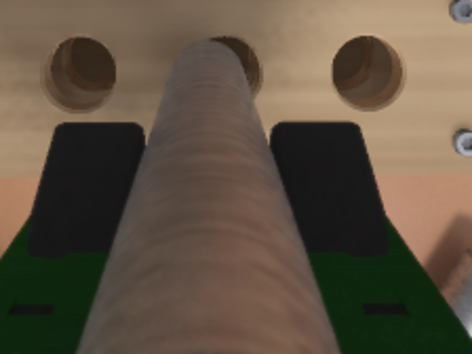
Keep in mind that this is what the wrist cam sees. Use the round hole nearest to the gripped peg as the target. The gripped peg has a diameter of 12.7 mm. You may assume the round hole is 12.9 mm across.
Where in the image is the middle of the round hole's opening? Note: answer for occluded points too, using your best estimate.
(224, 73)
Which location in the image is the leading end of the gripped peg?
(207, 76)
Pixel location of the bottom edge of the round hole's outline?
(224, 109)
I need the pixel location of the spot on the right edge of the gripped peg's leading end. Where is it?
(239, 76)
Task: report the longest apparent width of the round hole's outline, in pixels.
73
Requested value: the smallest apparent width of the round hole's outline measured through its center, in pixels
71
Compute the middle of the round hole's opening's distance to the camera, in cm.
9.9 cm
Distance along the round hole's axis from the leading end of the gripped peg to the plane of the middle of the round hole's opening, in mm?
Unclear when looking along the axis: about 0 to 8 mm. A look from the side would settle it.
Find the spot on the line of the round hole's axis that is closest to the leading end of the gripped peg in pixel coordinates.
(225, 76)
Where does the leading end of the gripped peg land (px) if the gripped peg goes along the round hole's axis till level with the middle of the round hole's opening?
(206, 73)
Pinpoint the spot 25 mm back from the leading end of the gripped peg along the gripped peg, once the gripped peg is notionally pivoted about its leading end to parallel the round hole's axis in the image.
(212, 118)
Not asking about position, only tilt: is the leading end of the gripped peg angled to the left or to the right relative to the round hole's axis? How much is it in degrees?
1° right
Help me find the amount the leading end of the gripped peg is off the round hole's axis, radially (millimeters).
3.2
